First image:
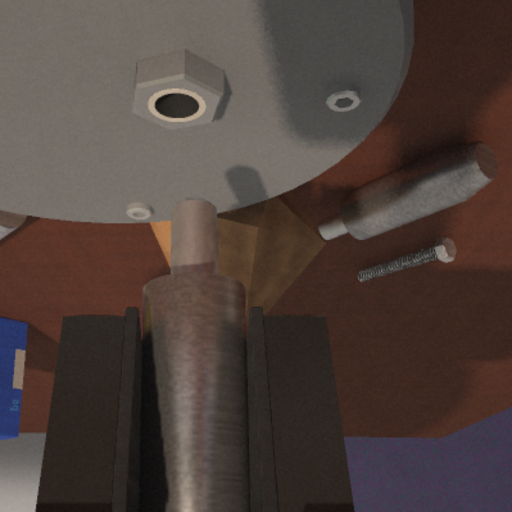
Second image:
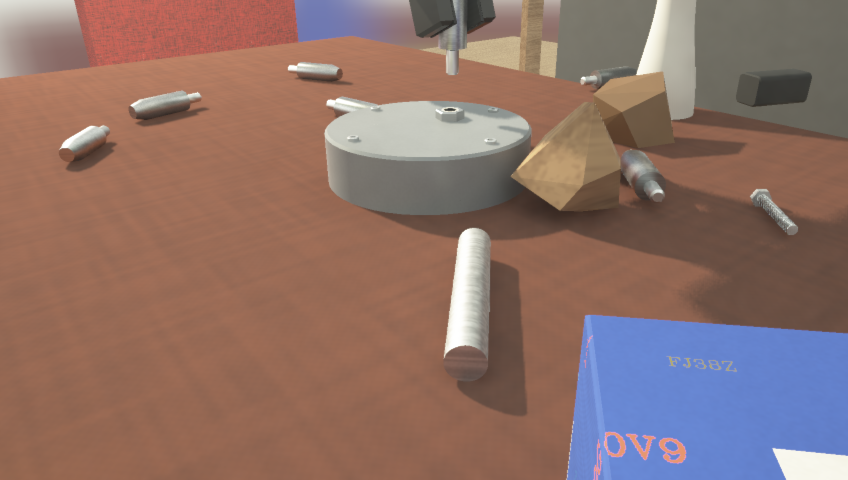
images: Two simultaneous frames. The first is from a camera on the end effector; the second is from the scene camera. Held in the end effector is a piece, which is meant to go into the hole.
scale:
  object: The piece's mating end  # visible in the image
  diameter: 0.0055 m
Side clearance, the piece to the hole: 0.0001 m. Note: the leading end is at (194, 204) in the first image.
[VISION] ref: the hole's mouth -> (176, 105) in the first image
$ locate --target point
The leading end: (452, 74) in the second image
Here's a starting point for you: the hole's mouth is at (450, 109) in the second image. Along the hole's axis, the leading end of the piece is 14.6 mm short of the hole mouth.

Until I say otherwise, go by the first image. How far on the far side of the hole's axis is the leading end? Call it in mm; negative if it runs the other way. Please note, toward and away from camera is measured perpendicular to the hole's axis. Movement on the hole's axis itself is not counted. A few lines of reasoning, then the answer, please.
The first image: leading end at (194, 204), hole at (176, 105)
The second image: leading end at (452, 74), hole at (450, 109)
Let g be the gap along the axis, d the offset away from the first image's camera, and s the offset to the right in the first image
s ≈ 2.4 mm
In the first image it looks 11.2 mm out along the axis: 0.84 g + 0.54 d - 0.01 s = 11.2
In the second image it looks 14.9 mm out along the axis: 0.97 g - 0.21 d + 0.14 s = 14.9
Solving: g = 14.6 mm, d = -1.9 mm
Final answer: -1.9
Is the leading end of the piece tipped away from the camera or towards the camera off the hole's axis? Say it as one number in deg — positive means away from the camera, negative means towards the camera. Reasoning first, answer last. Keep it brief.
If it were straight, the piece would be seen about 65° from end-on
It's seen about 64° from end-on
Its rear end leans 65 - 64 = 1° towards the camera, so its leading end points away from the camera
Final answer: 1
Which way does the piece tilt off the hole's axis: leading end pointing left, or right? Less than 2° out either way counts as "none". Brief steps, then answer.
Leading end at (194, 204)
30 mm back along its center line: (194, 455)
If it were straight, that would be at (188, 455)
The difference has a component of 5.8 px right
At about 9.15 px/mm, that's 5.8 / 9.15 = 0.6 mm
Its rear end leans asin(0.6 / 30) = 1° that way, so its leading end points left
Final answer: none
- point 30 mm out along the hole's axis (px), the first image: (170, 331)
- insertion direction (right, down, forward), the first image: [0.02, -0.97, 0.25]
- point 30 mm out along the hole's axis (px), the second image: (450, 38)
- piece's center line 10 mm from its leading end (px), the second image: (452, 50)
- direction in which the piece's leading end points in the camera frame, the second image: [0.01, 0.91, 0.41]
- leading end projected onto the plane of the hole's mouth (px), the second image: (452, 108)
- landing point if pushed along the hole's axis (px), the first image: (196, 97)
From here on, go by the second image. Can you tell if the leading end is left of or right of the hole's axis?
right
